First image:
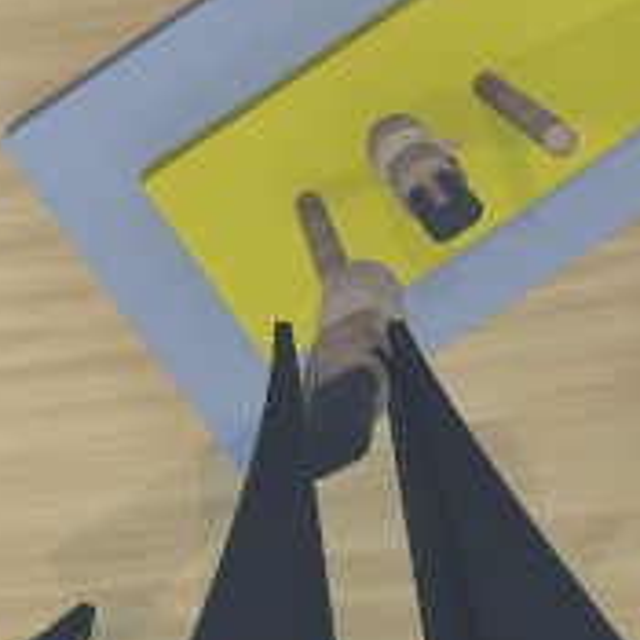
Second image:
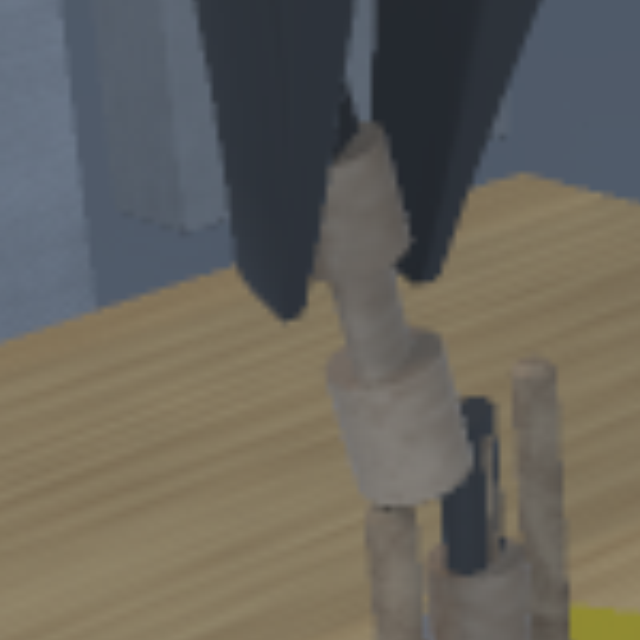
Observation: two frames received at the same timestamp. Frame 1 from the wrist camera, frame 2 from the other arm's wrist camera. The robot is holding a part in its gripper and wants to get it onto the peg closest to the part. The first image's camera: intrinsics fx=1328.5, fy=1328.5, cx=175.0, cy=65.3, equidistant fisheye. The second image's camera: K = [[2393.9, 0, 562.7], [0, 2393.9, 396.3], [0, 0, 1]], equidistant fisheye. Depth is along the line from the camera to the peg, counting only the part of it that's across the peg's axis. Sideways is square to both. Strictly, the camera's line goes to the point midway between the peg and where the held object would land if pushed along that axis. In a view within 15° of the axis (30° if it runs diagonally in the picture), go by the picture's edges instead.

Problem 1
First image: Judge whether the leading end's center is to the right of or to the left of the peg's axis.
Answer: right
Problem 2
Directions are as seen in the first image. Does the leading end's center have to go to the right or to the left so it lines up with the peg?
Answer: left
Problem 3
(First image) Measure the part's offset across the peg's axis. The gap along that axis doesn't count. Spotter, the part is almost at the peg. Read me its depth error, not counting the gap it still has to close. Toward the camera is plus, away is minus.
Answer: -2 mm
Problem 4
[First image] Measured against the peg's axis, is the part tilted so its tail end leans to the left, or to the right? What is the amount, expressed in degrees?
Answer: left, 11°
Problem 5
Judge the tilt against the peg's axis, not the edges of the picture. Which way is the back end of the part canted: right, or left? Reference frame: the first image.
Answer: It's canted left.
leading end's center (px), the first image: (363, 296)
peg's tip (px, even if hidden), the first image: (341, 289)
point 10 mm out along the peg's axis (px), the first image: (350, 312)
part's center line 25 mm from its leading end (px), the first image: (350, 361)
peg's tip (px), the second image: (389, 503)
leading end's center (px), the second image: (416, 475)
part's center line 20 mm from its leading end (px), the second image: (365, 291)
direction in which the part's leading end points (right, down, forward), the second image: [0.20, 0.85, 0.48]
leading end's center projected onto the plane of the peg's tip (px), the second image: (417, 496)
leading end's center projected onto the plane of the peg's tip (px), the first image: (361, 291)
